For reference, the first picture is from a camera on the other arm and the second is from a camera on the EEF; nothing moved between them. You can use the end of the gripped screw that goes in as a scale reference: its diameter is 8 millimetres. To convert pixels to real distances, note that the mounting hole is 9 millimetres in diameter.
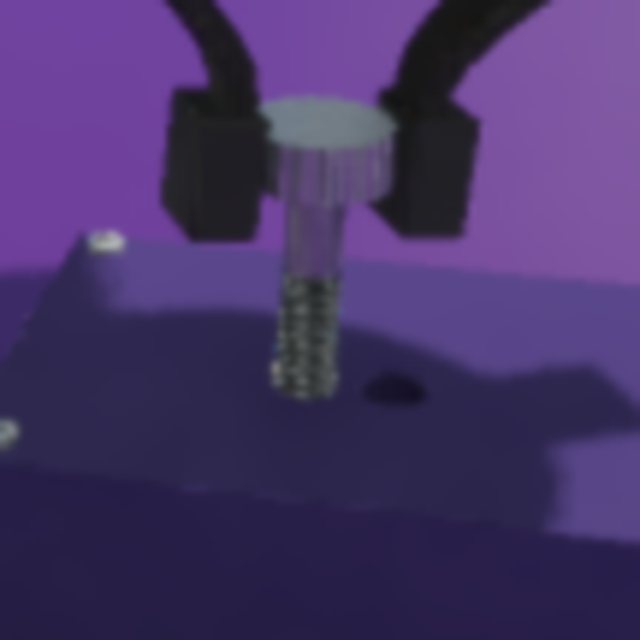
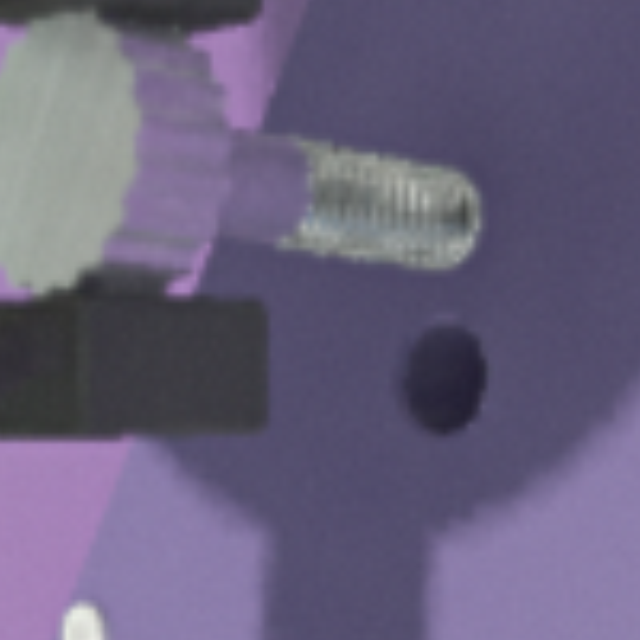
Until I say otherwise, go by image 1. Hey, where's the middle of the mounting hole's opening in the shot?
(394, 388)

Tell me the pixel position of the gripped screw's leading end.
(304, 386)

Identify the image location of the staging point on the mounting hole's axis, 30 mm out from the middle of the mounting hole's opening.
(403, 180)

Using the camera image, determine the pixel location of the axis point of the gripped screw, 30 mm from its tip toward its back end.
(317, 178)

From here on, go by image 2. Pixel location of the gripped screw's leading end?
(445, 220)

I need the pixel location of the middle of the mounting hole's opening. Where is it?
(440, 377)

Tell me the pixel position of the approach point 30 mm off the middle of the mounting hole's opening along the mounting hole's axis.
(145, 339)

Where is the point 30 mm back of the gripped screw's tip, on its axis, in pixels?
(144, 166)

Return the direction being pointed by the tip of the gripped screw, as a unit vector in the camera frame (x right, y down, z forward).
[0.73, 0.07, 0.68]

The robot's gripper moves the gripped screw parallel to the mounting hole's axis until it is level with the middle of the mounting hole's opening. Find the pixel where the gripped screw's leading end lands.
(457, 222)

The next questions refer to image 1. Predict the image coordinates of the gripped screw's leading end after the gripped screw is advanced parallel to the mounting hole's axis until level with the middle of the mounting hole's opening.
(304, 396)

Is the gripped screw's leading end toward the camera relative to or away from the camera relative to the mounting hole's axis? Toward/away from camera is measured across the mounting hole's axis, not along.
toward

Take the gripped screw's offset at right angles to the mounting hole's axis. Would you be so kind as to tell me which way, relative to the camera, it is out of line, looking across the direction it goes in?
Toward the camera

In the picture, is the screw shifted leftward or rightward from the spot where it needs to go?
It's shifted leftward.

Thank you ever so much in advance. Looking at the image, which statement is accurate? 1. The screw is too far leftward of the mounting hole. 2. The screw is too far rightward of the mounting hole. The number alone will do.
1

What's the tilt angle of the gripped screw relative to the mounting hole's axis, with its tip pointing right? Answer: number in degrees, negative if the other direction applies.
-1.5

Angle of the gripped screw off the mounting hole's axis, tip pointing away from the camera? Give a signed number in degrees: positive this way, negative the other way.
0.5
